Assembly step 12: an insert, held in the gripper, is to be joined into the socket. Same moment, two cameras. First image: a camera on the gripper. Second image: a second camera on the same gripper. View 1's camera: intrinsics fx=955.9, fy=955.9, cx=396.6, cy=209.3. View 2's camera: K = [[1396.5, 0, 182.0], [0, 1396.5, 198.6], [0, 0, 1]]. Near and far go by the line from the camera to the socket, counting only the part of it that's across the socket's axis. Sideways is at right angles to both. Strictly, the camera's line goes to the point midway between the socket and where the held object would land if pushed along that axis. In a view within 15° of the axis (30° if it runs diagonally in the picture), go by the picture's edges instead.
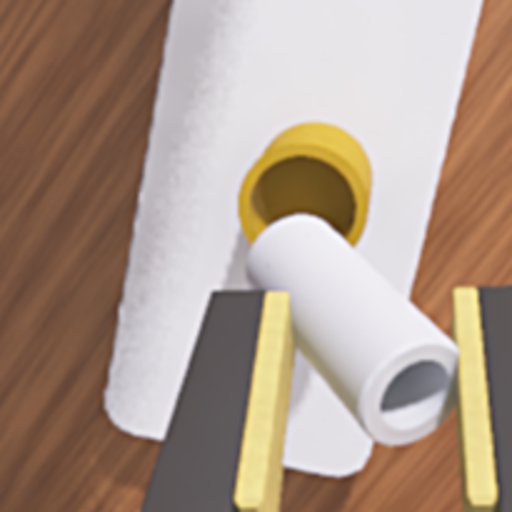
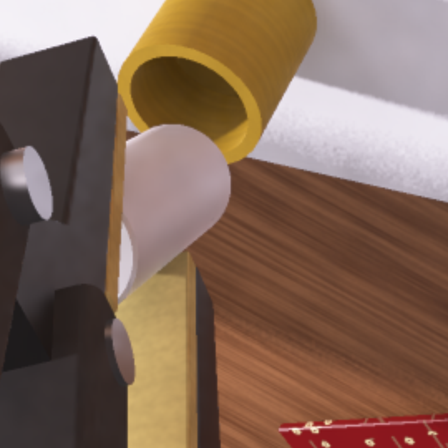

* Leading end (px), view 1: (292, 262)
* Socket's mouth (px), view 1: (302, 208)
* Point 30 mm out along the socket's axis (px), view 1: (272, 279)
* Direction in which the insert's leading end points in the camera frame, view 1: [-0.49, -0.40, 0.77]
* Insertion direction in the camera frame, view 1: [0.01, -0.24, 0.97]
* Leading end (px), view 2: (175, 181)
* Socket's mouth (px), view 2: (188, 106)
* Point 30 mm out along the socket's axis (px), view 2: (71, 300)
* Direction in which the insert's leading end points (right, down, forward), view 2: [0.30, -0.22, 0.93]
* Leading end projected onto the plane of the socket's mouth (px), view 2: (217, 108)
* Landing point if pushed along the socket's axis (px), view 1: (303, 235)

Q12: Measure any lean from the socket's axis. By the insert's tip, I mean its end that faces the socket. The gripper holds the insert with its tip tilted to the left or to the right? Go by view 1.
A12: The tip is tilted to the left.

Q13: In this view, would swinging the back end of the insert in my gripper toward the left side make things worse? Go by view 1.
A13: No

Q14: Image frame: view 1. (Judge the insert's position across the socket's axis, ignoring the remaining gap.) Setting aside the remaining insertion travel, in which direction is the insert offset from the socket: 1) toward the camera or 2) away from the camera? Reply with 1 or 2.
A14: 2

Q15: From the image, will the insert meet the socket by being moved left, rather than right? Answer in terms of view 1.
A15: Yes

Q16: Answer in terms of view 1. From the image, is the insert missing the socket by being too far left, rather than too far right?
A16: No

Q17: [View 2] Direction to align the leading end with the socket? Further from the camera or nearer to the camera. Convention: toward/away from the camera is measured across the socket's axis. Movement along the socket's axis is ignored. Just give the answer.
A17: Further
